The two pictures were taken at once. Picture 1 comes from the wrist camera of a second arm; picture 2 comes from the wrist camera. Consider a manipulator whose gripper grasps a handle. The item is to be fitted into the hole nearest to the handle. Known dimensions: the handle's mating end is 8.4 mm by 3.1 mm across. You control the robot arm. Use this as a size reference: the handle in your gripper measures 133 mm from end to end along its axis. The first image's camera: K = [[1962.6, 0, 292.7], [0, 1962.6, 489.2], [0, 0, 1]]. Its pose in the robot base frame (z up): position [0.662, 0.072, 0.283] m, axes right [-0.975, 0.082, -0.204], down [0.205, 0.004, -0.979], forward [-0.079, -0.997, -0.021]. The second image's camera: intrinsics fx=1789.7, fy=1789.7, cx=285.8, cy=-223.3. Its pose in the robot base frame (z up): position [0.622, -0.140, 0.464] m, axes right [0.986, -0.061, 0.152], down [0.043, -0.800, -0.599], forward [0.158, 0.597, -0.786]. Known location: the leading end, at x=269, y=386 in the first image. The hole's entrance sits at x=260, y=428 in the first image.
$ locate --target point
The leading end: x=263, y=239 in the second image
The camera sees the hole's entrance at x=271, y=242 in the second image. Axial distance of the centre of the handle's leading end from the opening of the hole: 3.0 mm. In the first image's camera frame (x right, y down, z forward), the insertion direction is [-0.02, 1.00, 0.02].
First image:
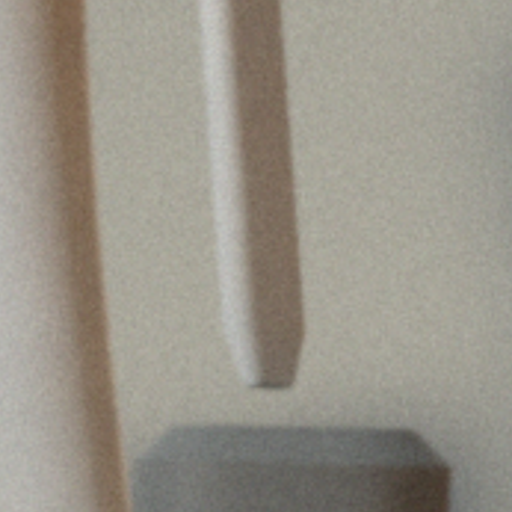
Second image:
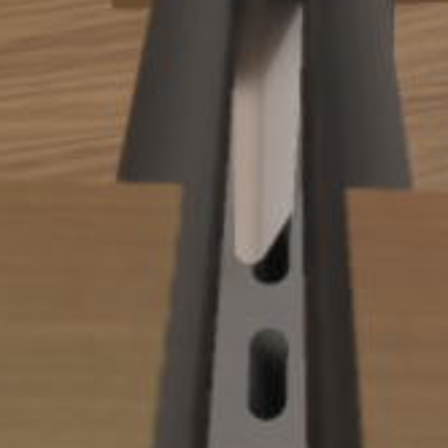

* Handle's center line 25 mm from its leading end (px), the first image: x=243, y=41
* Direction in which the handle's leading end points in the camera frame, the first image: [0.07, 1.00, -0.05]
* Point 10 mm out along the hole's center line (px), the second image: x=263, y=202
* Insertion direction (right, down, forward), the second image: [0.08, 0.60, 0.79]
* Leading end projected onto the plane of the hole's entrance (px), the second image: x=265, y=251
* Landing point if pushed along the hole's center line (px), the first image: x=268, y=429

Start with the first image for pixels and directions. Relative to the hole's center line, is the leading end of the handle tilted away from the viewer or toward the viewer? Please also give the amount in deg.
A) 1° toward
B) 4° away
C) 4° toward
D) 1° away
C

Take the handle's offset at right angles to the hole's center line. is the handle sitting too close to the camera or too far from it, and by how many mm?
too far from the camera, 1 mm

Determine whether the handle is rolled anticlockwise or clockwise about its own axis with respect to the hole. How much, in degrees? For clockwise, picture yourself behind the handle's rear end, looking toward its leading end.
Clockwise, 30°

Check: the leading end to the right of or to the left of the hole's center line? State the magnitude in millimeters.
Right, 1 mm

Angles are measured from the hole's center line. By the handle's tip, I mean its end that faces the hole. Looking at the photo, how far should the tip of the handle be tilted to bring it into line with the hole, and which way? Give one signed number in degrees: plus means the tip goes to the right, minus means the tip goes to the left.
-6°
